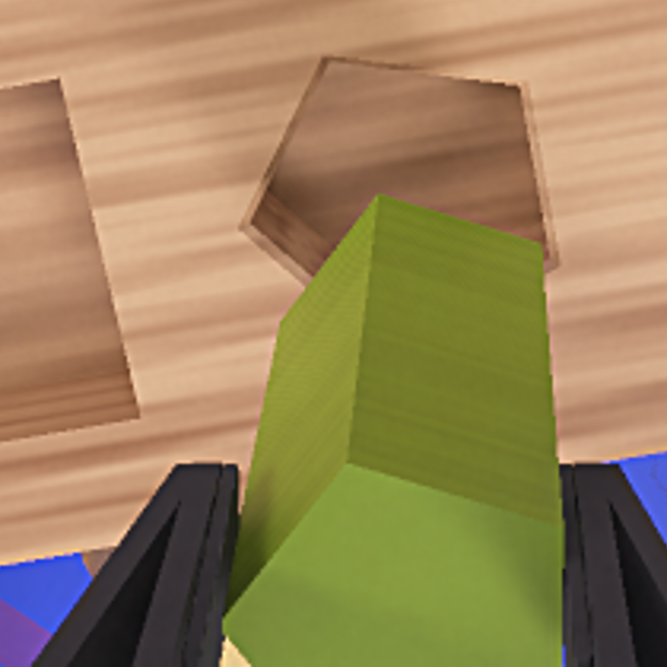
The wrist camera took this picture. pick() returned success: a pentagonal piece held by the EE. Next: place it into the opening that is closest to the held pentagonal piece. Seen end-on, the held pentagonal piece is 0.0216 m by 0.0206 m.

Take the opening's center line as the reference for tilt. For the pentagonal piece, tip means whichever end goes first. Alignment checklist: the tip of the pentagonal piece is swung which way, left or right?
right
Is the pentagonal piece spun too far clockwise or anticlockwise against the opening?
clockwise
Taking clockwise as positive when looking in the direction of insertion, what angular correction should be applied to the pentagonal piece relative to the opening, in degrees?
-10°
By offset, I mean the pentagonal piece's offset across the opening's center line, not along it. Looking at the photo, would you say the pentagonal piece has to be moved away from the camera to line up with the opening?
No
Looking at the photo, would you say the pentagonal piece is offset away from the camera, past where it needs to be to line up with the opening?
Yes
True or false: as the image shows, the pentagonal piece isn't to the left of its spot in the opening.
True
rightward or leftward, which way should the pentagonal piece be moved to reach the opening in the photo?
leftward
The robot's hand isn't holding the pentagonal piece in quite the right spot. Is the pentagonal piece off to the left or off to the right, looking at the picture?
It's off to the right.
